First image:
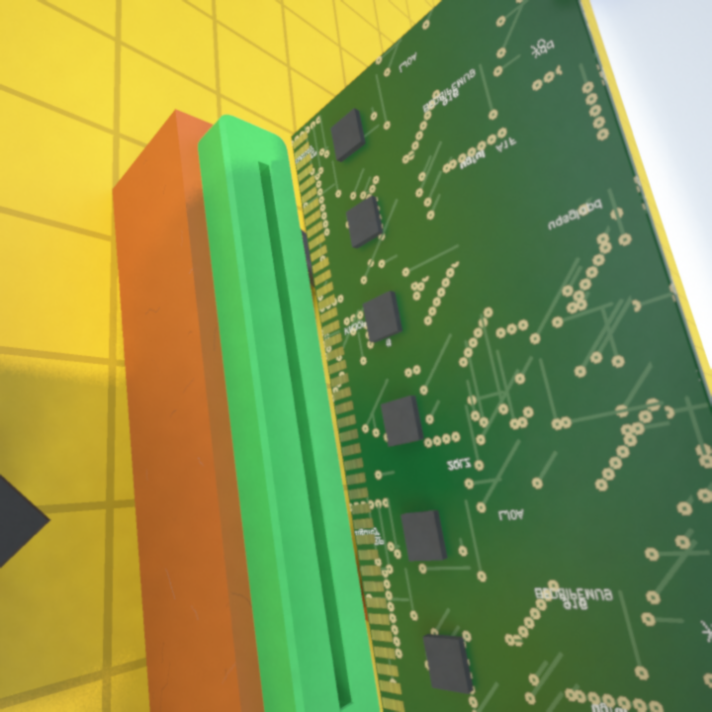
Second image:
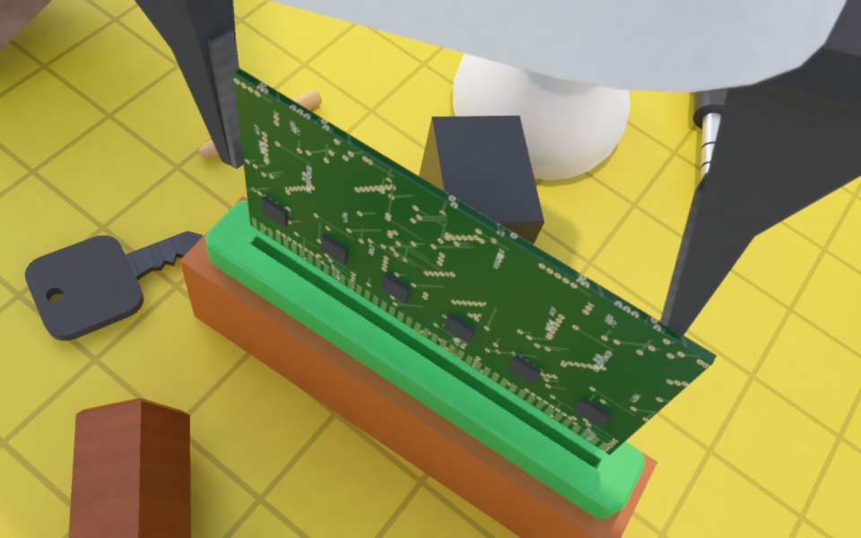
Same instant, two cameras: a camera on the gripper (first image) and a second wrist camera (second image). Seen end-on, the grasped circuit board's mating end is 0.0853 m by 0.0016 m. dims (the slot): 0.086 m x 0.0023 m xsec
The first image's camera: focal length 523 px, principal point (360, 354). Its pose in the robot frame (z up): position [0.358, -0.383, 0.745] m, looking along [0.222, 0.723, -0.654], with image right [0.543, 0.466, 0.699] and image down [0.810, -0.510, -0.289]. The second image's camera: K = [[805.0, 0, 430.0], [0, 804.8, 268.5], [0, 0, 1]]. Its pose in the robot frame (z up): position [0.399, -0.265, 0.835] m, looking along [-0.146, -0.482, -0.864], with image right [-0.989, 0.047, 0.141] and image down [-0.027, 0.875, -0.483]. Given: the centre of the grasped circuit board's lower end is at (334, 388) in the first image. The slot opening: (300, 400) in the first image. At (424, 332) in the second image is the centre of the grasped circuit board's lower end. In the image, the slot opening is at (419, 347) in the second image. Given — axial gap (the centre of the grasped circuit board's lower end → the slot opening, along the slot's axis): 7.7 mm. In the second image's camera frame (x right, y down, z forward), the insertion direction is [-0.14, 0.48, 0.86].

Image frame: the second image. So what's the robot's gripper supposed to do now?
It's lined up and straight, so slide it straight in.
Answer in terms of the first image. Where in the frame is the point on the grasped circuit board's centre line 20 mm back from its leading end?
(443, 349)
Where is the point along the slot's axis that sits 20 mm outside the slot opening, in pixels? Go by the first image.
(395, 365)
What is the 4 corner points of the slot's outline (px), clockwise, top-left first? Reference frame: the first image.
(259, 167), (270, 171), (351, 691), (339, 698)
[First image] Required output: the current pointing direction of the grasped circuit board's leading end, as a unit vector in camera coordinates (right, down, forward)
[-0.70, 0.28, 0.66]
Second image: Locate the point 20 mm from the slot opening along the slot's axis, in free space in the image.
(433, 304)
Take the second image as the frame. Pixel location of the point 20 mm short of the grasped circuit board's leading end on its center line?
(438, 285)
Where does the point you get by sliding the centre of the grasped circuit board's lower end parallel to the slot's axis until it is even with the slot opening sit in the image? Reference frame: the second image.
(419, 348)
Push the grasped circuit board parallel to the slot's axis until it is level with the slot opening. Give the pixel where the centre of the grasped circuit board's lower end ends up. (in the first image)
(301, 400)
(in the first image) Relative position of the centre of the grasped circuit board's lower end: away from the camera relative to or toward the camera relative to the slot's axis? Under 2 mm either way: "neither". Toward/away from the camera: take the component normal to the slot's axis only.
neither
